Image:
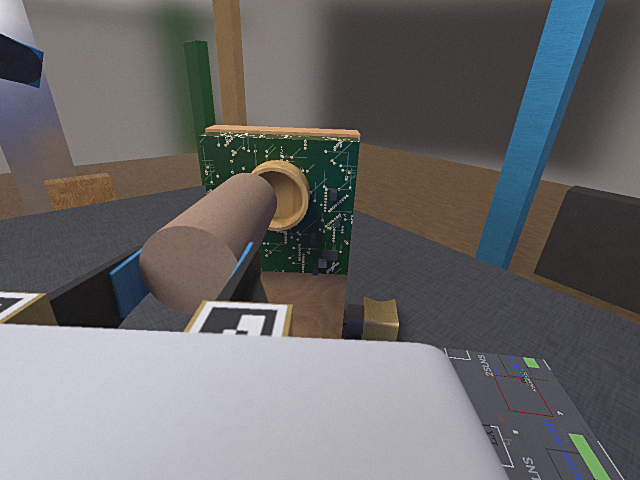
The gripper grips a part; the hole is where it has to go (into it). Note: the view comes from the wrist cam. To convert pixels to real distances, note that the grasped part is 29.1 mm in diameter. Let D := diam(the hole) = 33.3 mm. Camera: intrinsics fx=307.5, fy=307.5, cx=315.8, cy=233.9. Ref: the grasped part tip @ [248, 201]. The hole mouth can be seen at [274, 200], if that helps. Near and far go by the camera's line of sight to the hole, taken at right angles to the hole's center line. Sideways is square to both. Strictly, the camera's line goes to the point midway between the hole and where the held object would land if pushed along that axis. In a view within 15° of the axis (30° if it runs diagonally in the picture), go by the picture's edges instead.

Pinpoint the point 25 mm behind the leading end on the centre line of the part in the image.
[235, 217]
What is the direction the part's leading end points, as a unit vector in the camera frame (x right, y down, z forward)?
[0.03, -0.38, 0.92]
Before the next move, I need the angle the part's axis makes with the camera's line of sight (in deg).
21
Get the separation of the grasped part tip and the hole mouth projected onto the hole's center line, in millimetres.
26
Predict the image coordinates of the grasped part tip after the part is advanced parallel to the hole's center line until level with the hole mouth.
[258, 186]
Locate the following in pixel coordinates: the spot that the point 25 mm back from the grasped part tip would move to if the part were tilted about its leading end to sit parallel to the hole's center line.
[235, 221]
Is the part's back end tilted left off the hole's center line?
Yes
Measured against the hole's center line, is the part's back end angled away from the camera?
No
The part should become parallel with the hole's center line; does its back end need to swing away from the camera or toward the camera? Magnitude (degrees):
3° away
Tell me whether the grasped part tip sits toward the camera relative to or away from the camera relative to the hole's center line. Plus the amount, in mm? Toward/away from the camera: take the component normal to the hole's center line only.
3 mm toward
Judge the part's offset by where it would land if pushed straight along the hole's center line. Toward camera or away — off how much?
3 mm toward the camera.
